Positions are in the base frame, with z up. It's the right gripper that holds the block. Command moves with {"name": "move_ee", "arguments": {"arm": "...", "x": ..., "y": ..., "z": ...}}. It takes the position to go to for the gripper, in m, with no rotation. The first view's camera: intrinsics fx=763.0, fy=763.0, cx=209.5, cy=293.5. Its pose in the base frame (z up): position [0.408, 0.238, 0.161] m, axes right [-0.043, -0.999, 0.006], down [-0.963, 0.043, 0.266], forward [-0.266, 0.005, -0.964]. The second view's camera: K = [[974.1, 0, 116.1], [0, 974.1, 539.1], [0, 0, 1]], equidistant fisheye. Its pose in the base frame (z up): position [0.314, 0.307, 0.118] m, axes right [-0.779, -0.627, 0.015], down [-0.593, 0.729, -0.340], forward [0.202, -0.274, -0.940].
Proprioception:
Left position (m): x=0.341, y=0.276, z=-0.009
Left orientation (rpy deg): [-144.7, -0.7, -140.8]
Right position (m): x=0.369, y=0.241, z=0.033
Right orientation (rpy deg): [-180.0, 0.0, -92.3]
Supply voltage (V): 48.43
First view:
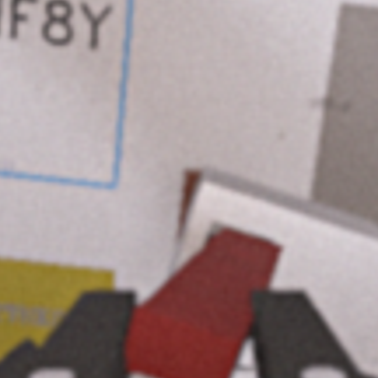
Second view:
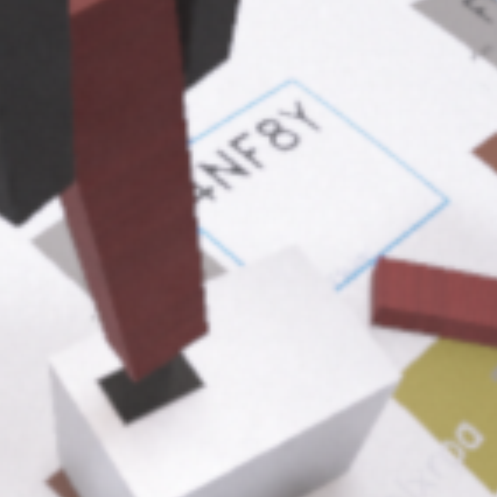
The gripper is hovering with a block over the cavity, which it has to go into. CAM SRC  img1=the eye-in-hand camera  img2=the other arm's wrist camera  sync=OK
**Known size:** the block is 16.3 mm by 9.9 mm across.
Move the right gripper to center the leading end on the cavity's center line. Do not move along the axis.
{"name": "move_ee", "arguments": {"arm": "right", "x": 0.368, "y": 0.244, "z": 0.033}}
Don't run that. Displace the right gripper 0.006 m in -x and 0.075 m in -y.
{"name": "move_ee", "arguments": {"arm": "right", "x": 0.363, "y": 0.166, "z": 0.033}}
